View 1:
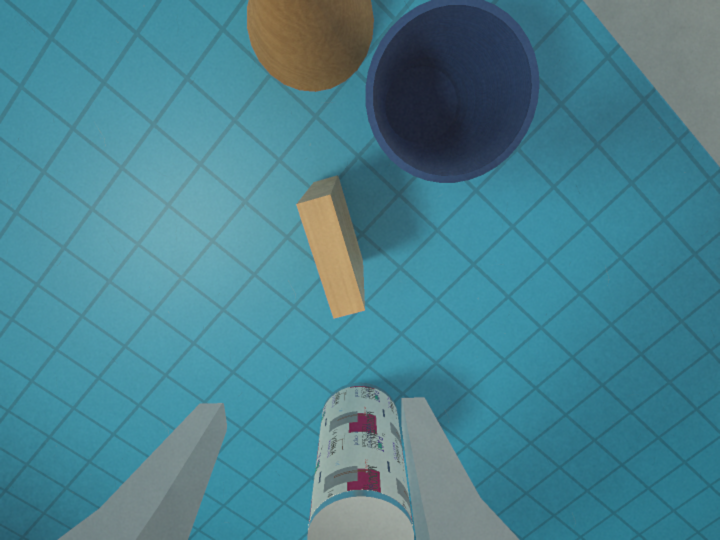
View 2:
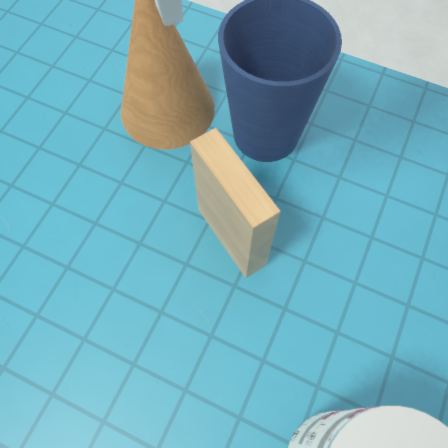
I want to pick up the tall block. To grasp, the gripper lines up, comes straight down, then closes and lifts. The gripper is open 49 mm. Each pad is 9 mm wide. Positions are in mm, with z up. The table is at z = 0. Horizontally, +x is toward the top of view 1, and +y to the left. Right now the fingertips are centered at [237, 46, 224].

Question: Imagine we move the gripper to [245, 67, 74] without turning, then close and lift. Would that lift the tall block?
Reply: No.

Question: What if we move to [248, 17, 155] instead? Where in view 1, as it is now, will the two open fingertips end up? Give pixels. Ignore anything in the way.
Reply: [338, 289] and [455, 286]

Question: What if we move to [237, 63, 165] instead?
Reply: [226, 323] and [346, 320]

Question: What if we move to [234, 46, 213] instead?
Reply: [236, 398] and [397, 393]

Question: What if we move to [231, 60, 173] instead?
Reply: [227, 345] and [351, 341]

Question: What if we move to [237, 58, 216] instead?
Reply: [194, 397] and [359, 392]

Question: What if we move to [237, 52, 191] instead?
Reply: [235, 355] and [375, 351]

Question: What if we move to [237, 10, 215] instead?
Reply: [353, 392] and [517, 388]

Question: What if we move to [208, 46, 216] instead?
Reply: [241, 475] and [396, 471]
